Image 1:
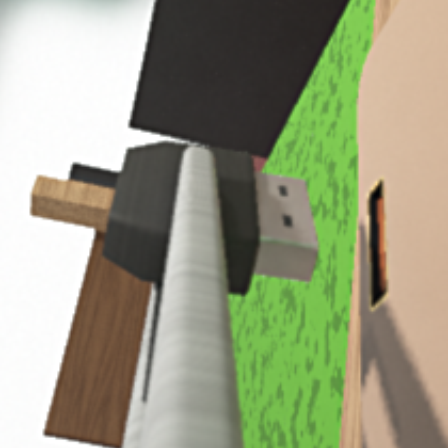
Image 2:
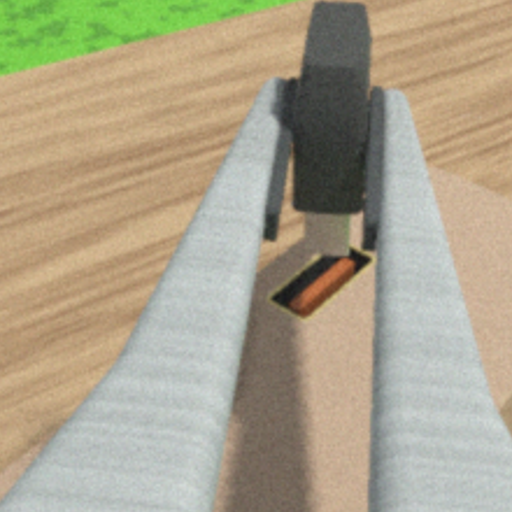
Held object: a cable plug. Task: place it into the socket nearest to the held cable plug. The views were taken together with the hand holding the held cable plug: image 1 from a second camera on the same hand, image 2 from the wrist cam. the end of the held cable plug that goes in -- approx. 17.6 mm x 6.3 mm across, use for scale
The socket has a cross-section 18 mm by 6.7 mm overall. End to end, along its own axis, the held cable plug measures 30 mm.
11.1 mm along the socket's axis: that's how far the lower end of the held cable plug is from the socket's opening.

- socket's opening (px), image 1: [377, 241]
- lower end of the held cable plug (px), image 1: [307, 227]
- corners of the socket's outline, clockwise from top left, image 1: [383, 177], [387, 294], [370, 309], [368, 195]
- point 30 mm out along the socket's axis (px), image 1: [187, 201]
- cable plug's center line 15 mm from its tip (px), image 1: [211, 212]
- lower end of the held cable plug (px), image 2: [329, 217]
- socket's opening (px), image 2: [323, 278]
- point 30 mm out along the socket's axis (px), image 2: [342, 103]
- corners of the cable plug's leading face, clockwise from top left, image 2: [311, 181], [353, 183], [348, 257], [302, 255]
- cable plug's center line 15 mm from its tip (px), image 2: [332, 127]
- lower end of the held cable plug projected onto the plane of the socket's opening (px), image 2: [322, 279]
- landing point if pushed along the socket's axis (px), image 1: [377, 242]
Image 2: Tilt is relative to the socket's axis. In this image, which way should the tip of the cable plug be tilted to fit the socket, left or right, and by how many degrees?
Left, 3 degrees
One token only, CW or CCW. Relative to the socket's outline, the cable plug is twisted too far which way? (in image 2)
CCW
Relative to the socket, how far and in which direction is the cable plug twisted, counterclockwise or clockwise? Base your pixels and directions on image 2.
It's twisted 32° counterclockwise.
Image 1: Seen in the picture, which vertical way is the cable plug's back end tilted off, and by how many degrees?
Down, 3°
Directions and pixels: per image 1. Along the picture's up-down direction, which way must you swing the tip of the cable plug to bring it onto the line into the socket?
Downward
